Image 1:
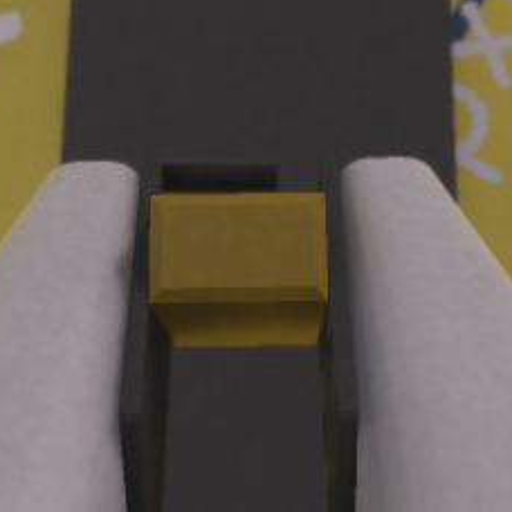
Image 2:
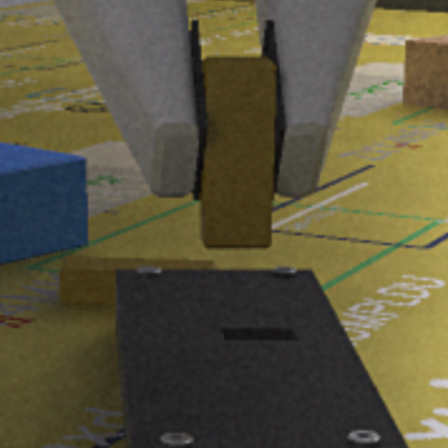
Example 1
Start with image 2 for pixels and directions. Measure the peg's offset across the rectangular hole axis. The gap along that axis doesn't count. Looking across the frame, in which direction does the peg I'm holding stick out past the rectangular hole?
To the left.
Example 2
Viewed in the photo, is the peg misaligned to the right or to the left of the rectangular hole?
Left
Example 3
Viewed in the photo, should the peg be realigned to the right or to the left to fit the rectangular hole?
Right
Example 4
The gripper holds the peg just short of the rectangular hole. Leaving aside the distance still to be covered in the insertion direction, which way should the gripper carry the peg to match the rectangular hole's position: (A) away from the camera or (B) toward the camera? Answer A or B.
B
